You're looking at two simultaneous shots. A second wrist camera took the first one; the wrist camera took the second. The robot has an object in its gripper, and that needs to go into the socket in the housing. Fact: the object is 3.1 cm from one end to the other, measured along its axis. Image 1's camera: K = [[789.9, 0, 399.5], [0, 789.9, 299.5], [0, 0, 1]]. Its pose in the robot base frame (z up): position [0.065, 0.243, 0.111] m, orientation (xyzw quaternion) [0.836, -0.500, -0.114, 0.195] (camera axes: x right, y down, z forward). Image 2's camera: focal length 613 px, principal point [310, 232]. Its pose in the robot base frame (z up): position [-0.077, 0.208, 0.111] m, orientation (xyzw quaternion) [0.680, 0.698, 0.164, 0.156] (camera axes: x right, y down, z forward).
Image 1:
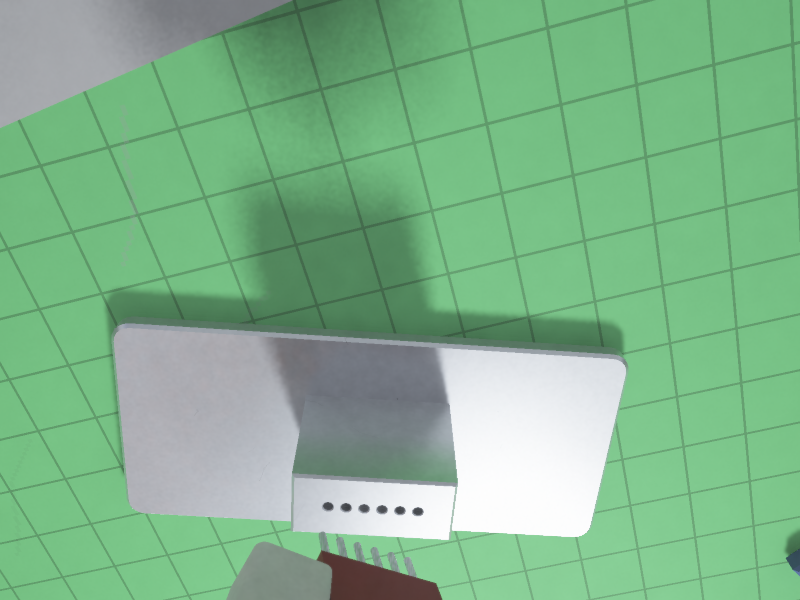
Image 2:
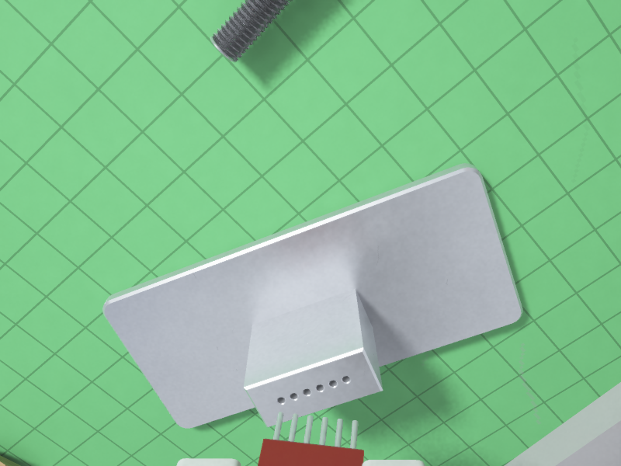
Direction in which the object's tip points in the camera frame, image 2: [0.13, -0.61, 0.79]
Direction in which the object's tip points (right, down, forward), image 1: [-0.21, -0.32, 0.92]
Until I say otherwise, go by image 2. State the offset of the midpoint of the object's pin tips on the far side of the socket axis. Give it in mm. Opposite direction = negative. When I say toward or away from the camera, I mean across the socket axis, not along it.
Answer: -0.4
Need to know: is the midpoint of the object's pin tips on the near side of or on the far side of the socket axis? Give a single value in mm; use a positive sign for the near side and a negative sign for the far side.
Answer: 0.4
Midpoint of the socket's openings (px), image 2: [313, 390]
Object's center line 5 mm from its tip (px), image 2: [314, 443]
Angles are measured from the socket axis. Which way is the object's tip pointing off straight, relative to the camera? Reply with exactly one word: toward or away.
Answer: toward
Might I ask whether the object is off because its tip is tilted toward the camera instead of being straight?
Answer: Yes
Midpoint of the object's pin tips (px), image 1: [365, 547]
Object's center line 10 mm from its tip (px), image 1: [379, 598]
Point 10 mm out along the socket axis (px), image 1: [371, 561]
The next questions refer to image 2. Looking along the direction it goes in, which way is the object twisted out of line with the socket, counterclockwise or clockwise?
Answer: It's twisted 23° clockwise out of line.
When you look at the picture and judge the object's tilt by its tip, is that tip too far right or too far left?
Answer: The tip is too far right.
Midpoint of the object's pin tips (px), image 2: [317, 417]
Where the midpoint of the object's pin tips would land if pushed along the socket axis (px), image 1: [367, 509]
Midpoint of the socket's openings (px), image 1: [373, 509]
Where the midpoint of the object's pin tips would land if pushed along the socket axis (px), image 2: [317, 388]
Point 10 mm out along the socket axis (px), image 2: [314, 430]
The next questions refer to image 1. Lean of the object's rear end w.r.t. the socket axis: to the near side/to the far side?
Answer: Near side
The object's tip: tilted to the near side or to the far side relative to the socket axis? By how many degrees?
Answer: Far side, 8°
